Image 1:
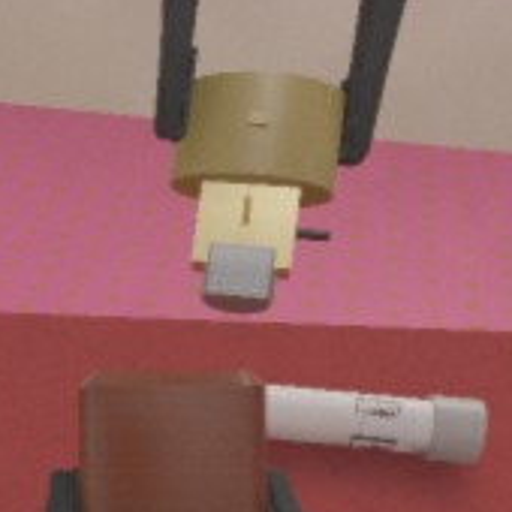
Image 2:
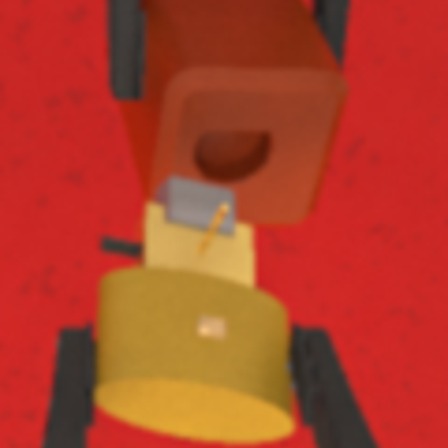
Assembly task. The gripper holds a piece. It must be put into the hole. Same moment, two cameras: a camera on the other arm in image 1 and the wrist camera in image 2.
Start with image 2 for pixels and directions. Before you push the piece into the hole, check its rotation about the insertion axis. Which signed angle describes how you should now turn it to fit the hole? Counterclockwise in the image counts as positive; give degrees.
+9°
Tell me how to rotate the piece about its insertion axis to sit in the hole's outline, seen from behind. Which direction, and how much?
Counterclockwise, 9 degrees
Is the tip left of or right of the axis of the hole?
Left
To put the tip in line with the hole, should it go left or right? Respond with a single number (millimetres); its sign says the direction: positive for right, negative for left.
7.7
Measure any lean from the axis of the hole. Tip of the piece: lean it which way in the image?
Left
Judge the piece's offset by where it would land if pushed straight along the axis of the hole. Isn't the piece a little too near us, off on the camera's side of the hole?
Yes
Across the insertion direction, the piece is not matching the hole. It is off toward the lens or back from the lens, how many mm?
Toward the lens, 3.7 mm.
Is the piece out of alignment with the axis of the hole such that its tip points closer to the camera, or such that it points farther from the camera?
Closer
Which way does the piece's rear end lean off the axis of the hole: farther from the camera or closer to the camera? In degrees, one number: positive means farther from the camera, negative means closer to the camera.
6
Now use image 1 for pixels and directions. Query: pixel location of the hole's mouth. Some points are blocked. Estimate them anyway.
(183, 375)
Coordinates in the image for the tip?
(235, 302)
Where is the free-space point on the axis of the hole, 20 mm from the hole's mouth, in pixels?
(182, 252)
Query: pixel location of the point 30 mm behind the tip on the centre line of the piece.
(258, 133)
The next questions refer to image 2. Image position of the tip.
(194, 197)
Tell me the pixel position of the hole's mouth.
(233, 152)
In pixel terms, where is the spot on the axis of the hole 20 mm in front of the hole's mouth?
(263, 232)
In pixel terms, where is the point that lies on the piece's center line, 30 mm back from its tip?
(194, 363)
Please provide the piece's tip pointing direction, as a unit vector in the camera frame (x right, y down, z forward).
[0.06, -0.80, 0.59]
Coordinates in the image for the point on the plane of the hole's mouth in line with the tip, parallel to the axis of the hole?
(179, 151)
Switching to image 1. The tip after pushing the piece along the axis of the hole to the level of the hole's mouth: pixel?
(235, 375)
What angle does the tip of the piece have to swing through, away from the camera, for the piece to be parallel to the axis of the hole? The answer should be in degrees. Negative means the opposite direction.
12
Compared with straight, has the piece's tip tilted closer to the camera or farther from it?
Closer to the camera.
